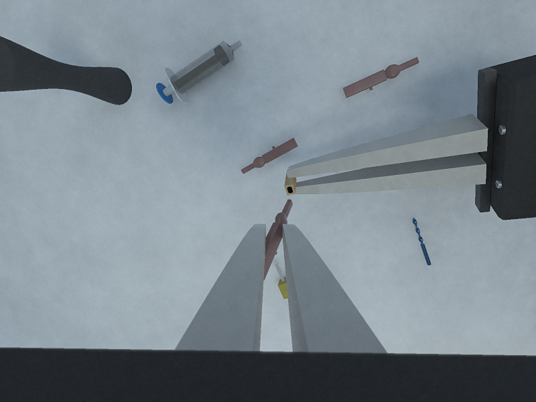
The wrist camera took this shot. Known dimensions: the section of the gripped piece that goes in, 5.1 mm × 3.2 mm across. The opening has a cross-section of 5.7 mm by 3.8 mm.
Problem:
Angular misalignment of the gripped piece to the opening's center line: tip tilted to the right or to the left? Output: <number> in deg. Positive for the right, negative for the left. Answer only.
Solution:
11

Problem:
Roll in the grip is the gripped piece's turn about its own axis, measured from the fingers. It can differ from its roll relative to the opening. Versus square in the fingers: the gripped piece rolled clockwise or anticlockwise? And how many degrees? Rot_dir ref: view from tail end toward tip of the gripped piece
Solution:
Hard to tell from this view: probably between 4 deg anticlockwise and 43 deg anticlockwise. I'd look again from closer, or from another side.

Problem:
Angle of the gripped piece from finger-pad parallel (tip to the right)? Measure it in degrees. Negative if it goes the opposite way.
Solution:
18

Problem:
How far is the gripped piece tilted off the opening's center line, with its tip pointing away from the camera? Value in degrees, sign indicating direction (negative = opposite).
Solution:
-6

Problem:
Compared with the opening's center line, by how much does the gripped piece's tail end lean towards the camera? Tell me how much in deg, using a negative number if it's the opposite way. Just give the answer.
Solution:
-6

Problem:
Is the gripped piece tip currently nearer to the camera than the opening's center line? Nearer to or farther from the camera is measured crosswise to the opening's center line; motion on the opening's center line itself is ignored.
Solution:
yes

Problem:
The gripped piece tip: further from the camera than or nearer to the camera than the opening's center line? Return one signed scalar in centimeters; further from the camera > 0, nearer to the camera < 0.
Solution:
-0.36

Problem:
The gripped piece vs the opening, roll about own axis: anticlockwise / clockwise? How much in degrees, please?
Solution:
Hard to tell from this view: somewhere between 28 deg clockwise and 11 deg anticlockwise. A closer look or another angle would help.
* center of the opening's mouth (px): [289, 189]
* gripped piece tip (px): [290, 202]
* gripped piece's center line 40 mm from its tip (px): [271, 243]
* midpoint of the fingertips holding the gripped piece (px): [274, 229]
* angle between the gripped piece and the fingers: 31 deg
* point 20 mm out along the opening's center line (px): [288, 203]
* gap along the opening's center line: 2.34 cm
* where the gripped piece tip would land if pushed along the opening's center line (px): [291, 185]
